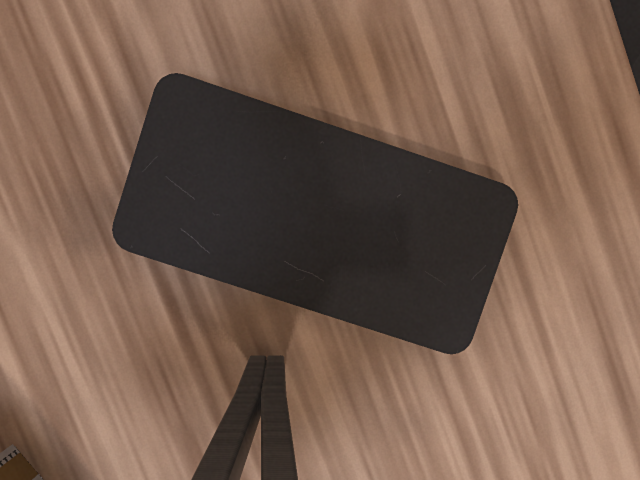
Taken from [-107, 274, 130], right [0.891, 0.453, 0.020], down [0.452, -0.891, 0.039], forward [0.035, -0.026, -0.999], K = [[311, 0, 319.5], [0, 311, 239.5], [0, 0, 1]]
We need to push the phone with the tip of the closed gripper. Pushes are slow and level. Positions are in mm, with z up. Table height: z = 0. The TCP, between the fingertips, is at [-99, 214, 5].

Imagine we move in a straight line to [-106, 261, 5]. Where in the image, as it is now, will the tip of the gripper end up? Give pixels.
[303, 257]

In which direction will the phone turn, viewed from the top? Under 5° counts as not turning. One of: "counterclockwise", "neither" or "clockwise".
neither
